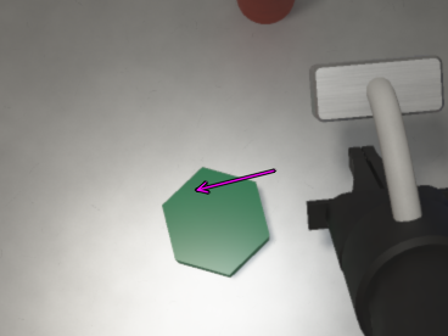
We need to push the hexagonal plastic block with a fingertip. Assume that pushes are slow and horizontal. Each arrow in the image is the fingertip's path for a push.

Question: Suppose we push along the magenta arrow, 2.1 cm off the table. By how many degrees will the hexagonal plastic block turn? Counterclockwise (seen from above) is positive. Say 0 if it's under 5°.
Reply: 39
